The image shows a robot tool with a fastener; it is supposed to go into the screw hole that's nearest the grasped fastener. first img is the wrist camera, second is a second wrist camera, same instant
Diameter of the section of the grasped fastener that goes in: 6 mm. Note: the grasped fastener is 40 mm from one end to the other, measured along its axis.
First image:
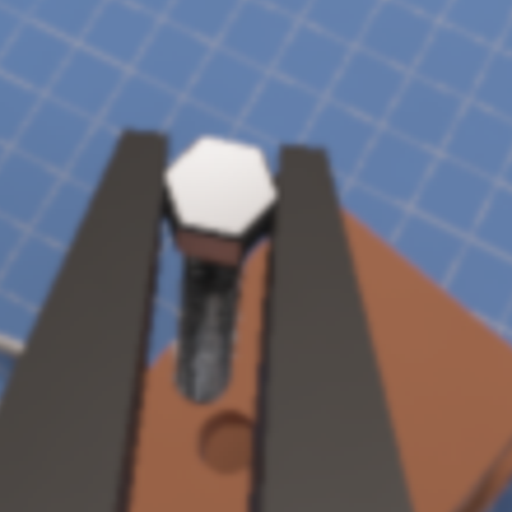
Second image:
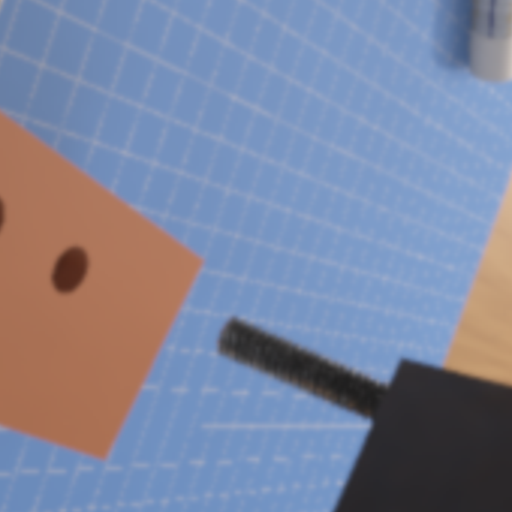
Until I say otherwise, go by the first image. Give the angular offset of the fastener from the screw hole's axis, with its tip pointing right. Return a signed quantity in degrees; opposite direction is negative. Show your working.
Tip at (202, 379)
30 mm back along its center line: (215, 240)
If it were straight, that would be at (164, 293)
The difference has a component of 48.8 px right
At about 11.28 px/mm, that's 48.8 / 11.28 = 4.3 mm
Its tail end leans asin(4.3 / 30) = 8° that way, so its tip points left
So: -8

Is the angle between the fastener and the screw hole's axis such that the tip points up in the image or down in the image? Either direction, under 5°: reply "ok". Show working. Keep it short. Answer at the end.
Tip at (202, 379)
30 mm back along its center line: (215, 240)
If it were straight, that would be at (164, 293)
The difference has a component of 54.7 px up in the image
At about 11.04 px/mm, that's 54.7 / 11.04 = 5.0 mm
Its tail end leans asin(5.0 / 30) = 10° that way, so its tip points down in the image
So: down

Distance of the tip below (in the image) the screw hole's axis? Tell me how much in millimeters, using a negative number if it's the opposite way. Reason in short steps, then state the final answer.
Tip at (202, 379), screw hole at (228, 441)
Gap along the axis ≈ 27.8 mm
Pushed straight in, it lands at (228, 439)
Its miss has a component of 2.8 px up in the image
Scale that way ≈ 8.85 px/mm
Offset = 2.8 / 8.85 = 0.3 mm
So: -0.3
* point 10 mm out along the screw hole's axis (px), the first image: (219, 422)
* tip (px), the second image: (226, 334)
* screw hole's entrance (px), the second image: (70, 270)
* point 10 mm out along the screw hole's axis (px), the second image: (123, 292)
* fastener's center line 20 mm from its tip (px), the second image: (358, 393)
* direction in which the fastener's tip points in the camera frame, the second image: [-0.91, -0.39, 0.17]
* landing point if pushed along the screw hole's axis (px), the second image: (72, 269)

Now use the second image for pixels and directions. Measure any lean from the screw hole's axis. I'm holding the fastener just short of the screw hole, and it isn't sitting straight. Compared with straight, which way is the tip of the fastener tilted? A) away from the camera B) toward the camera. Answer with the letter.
B

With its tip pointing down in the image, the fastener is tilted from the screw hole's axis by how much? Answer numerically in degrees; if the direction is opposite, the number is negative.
-1
